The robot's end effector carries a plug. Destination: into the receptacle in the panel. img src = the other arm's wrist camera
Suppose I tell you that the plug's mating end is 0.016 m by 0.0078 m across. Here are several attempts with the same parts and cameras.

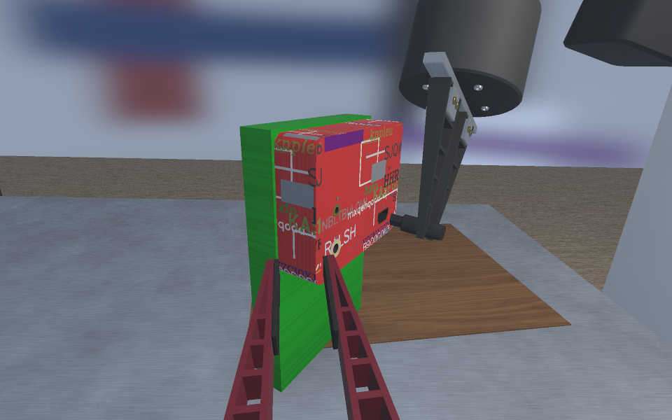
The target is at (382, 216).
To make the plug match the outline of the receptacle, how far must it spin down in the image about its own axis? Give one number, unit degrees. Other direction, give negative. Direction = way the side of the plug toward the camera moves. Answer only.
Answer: 23.6
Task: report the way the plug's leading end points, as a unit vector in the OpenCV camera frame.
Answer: [-0.86, -0.24, 0.45]

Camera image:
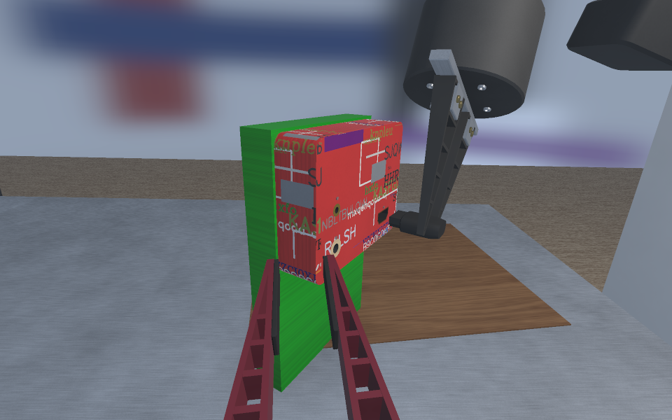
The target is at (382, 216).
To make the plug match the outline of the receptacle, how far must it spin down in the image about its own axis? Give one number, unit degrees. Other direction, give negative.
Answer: 0.0
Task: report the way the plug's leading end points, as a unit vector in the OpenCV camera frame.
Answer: [-0.85, -0.21, 0.49]

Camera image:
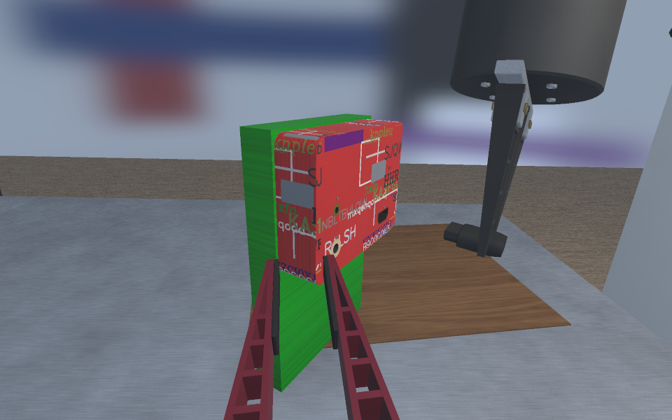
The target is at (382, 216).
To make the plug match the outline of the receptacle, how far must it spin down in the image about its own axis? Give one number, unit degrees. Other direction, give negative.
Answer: -1.9
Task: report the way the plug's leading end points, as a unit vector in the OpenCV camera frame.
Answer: [-0.84, -0.25, 0.48]

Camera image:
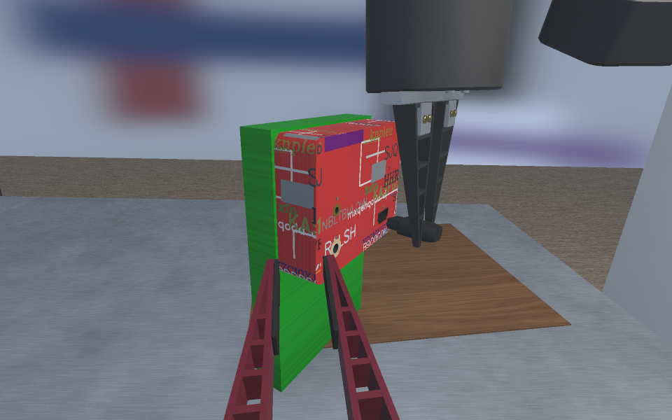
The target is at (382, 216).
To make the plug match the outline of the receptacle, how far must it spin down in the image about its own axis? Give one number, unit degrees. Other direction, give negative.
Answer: 10.5
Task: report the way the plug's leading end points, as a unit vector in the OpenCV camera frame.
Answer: [-0.82, -0.22, 0.53]

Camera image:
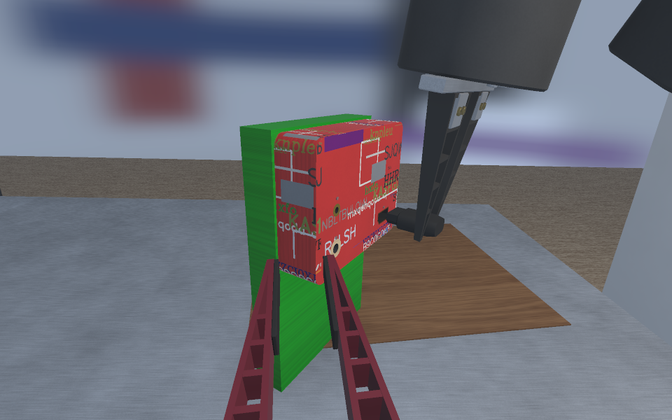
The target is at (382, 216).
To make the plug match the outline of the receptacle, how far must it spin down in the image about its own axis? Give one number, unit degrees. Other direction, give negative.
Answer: 0.0
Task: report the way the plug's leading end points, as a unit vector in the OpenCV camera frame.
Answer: [-0.81, -0.22, 0.54]

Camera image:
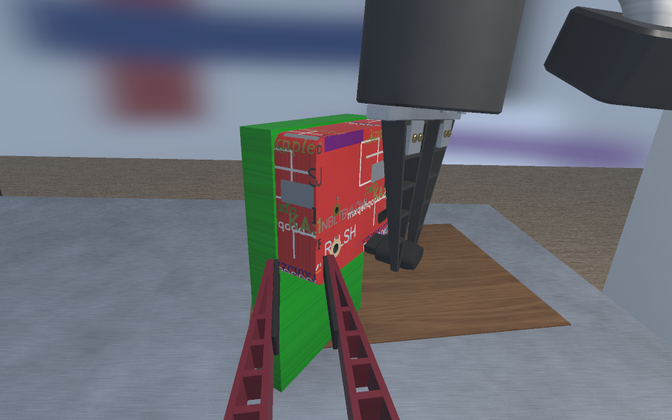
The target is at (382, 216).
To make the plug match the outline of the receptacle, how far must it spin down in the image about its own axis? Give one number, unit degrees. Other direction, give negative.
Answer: -14.1
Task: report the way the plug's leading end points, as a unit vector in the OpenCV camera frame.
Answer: [-0.84, -0.23, 0.50]

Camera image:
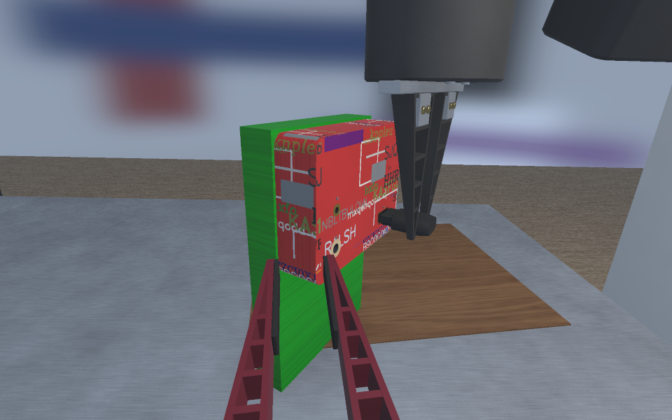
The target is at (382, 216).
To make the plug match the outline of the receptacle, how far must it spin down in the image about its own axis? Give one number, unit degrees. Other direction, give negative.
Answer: -3.5
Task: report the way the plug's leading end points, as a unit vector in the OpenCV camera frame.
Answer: [-0.85, -0.18, 0.50]

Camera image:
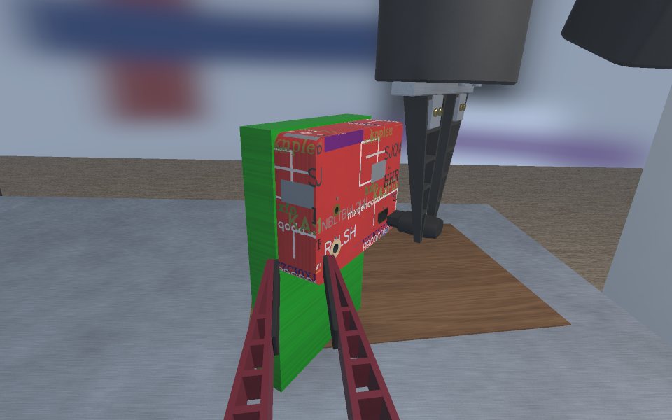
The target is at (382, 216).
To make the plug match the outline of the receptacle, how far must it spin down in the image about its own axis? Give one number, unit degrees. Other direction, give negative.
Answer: 0.0
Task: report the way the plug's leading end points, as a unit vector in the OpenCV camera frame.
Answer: [-0.84, -0.20, 0.50]
